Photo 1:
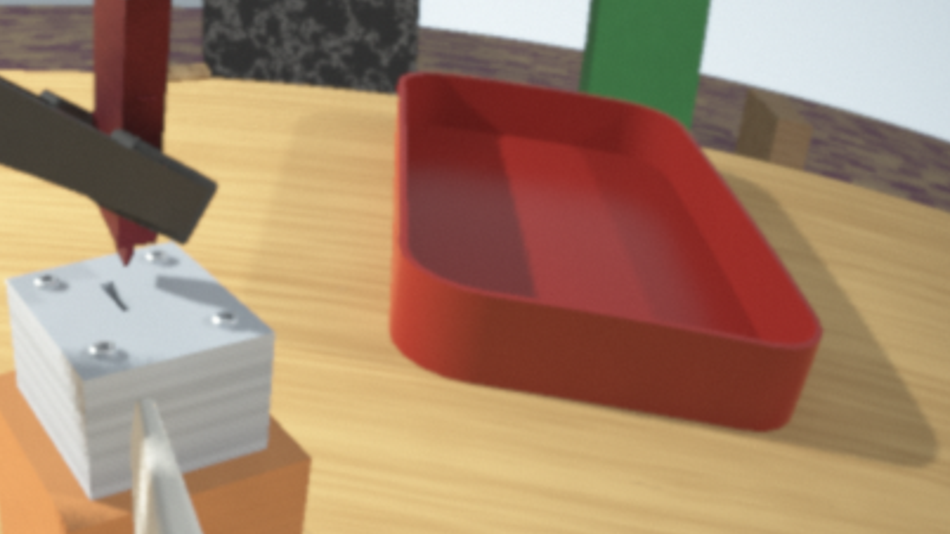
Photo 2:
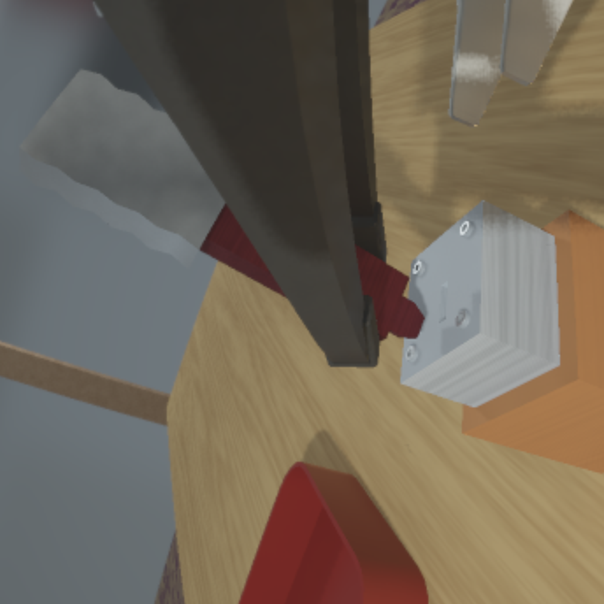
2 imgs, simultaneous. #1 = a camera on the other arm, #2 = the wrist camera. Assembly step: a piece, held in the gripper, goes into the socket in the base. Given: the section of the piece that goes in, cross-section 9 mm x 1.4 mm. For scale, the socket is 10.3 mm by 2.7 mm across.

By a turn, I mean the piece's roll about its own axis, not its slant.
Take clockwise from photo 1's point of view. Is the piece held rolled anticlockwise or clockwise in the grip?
clockwise
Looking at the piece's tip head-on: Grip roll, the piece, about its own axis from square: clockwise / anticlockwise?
anticlockwise
